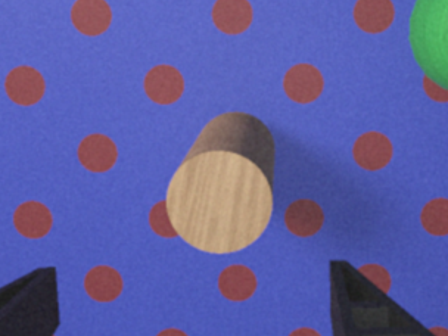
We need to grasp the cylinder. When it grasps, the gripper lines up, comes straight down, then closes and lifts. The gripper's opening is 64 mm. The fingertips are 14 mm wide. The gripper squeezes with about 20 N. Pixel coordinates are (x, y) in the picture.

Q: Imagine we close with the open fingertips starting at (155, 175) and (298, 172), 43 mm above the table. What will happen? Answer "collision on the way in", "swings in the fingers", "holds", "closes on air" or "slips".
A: holds
